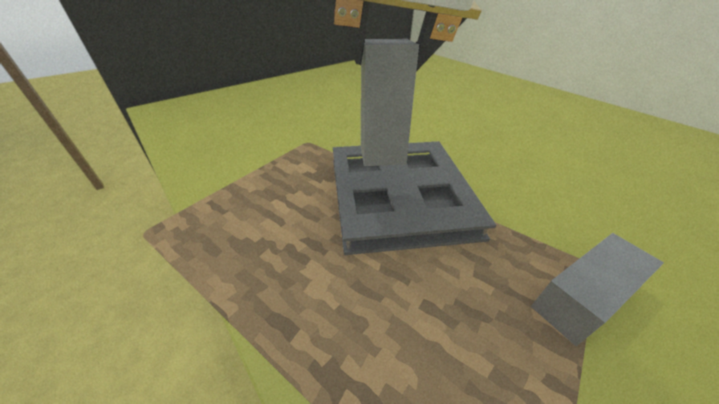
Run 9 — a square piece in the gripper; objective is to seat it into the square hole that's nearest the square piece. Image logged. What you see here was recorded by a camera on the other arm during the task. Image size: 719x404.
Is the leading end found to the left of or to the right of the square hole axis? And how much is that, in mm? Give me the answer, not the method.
right, 6 mm
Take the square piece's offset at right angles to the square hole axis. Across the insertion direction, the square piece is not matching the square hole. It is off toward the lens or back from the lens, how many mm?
Back from the lens, 3 mm.
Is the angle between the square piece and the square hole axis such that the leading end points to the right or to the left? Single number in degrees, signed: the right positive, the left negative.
1
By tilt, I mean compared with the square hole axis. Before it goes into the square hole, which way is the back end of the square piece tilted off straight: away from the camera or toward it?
The back end is tilted 6° away from the camera.
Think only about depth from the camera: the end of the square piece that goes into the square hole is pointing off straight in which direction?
Toward the camera
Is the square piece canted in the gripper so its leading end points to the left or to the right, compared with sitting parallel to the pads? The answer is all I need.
right
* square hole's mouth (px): (372,199)
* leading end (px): (382,156)
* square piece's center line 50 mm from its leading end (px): (385,101)
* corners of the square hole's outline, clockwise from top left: (352,189), (387,187), (394,210), (357,213)
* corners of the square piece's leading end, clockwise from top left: (360,148), (398,147), (406,164), (364,166)
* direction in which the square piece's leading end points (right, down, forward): [0.00, 0.82, 0.57]
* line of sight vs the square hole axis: 49°
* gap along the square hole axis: 52 mm
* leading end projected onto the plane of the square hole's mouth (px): (379,198)
